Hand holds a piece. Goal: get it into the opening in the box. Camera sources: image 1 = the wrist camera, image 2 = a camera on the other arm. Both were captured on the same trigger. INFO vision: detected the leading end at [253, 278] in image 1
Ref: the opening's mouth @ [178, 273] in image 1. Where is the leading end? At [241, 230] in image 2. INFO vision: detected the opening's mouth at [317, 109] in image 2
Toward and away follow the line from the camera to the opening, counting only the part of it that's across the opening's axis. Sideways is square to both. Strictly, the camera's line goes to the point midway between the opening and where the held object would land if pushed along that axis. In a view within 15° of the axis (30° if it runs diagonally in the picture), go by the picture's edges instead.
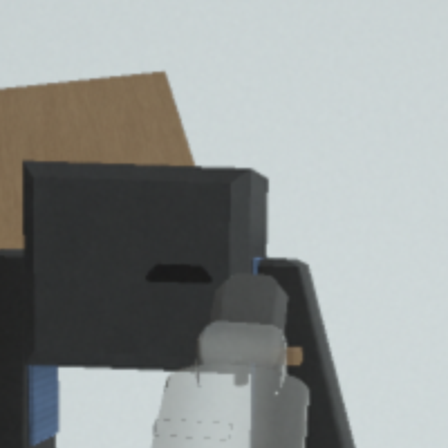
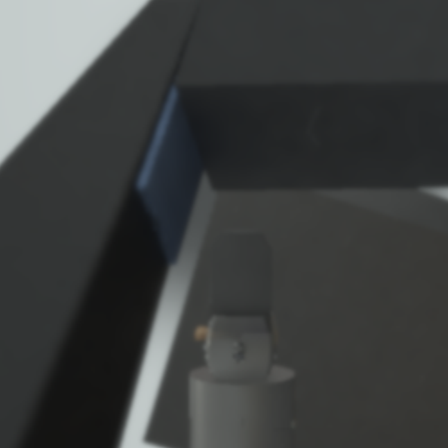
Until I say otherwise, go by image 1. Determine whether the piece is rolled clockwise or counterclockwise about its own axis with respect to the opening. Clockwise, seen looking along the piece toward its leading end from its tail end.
clockwise

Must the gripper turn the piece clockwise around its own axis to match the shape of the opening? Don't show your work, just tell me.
no

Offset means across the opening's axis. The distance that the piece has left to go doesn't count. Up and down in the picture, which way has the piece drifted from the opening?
Down

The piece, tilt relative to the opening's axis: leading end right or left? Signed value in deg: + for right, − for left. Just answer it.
-3

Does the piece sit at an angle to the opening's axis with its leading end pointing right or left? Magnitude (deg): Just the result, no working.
left, 3 deg

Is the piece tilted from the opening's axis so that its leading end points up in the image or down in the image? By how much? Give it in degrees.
up, 31 deg

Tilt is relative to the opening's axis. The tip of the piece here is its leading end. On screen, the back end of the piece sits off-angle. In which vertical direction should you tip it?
Up

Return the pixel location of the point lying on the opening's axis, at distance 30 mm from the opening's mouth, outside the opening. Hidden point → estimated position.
[124, 271]

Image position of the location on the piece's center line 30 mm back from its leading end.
[231, 426]

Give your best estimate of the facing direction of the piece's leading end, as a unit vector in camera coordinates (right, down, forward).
[0.00, -0.65, 0.76]

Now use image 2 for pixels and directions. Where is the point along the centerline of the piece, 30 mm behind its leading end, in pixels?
[242, 417]

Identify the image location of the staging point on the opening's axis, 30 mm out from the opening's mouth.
[348, 246]

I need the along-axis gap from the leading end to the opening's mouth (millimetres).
25.4 mm

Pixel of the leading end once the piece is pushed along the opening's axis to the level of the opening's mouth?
[200, 112]

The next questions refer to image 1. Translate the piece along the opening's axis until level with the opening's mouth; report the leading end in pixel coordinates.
[281, 279]

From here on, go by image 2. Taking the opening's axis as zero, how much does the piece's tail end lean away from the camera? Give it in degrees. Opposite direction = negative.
-28

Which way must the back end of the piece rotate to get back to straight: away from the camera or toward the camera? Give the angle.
Away from the camera, 28°
